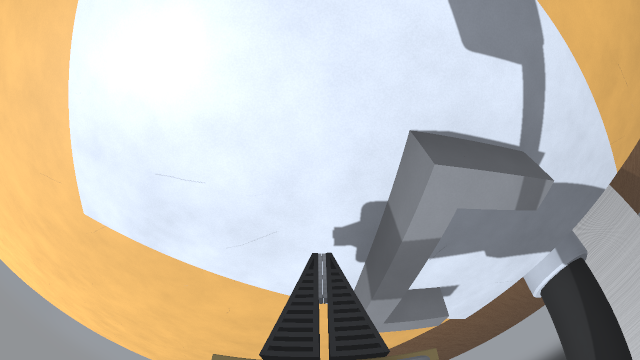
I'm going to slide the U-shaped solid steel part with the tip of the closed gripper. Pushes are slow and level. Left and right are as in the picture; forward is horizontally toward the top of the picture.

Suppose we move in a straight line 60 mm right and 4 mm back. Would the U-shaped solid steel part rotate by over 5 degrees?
Yes.

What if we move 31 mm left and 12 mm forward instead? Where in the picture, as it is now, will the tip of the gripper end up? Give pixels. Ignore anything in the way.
(262, 242)

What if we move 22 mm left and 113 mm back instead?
(296, 330)
